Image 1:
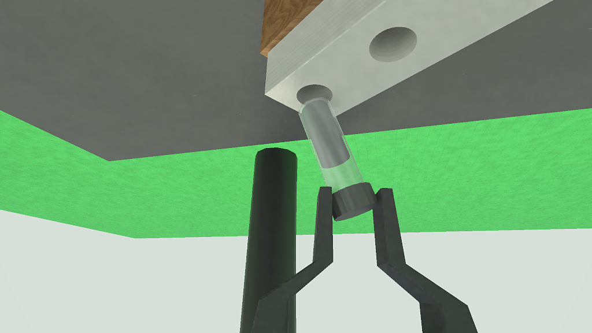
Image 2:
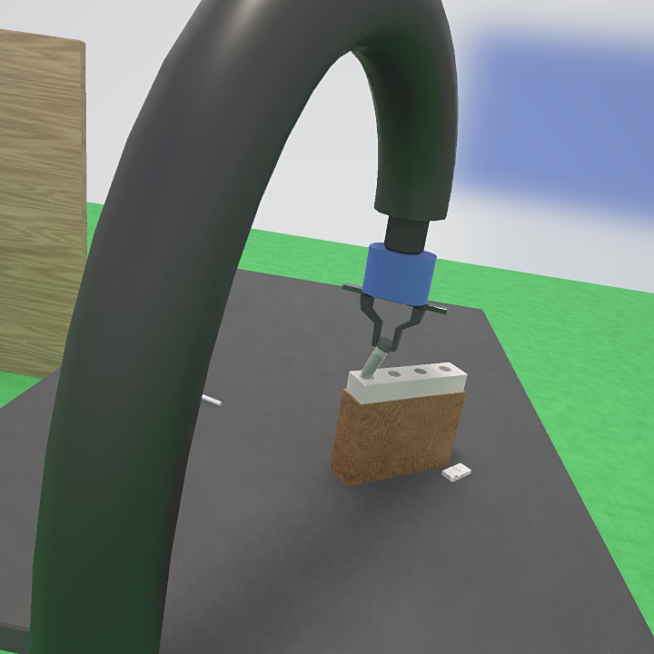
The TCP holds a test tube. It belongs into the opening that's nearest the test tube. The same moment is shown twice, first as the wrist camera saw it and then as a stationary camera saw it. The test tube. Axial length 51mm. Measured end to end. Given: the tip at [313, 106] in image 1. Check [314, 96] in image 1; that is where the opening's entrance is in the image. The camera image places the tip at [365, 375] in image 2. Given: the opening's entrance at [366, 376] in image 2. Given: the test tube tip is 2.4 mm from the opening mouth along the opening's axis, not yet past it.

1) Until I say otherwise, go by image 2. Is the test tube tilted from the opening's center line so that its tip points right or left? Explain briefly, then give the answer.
Tip at [365, 375]
50 mm back along its center line: [386, 342]
If it were straight, that would be at [372, 335]
The difference has a component of 14.5 px right
At about 0.9 px/mm, that's 14.5 / 0.9 = 16.1 mm
Its tail end leans asin(16.1 / 50) = 19° that way, so its tip points left
So: Left
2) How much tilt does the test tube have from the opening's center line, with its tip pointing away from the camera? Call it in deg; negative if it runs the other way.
6
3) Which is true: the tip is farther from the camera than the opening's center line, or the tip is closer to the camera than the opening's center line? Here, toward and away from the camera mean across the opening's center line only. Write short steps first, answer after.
Image 2: tip at [365, 375], opening at [366, 376]
Image 1: tip at [313, 106], opening at [314, 96]
Let g be the gap along the axis, d the offset away from image 2's camera, and s the offset to the right in image 2
s ≈ -1.3 mm
In image 2 it looks 0.4 mm out along the axis: 0.91 g + 0.42 d = 0.4
In image 1 it looks 4.6 mm out along the axis: 0.8 g - 0.58 d - 0.11 s = 4.6
Solving: g = 2.4 mm, d = -4.3 mm
So: Closer
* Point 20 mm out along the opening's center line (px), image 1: [314, 136]
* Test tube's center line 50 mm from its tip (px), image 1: [356, 210]
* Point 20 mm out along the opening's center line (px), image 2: [369, 360]
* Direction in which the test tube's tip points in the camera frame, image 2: [-0.43, 0.79, 0.43]
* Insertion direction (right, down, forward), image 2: [-0.14, 0.93, 0.33]
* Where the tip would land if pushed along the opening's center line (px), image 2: [365, 377]
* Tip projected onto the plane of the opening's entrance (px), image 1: [313, 102]
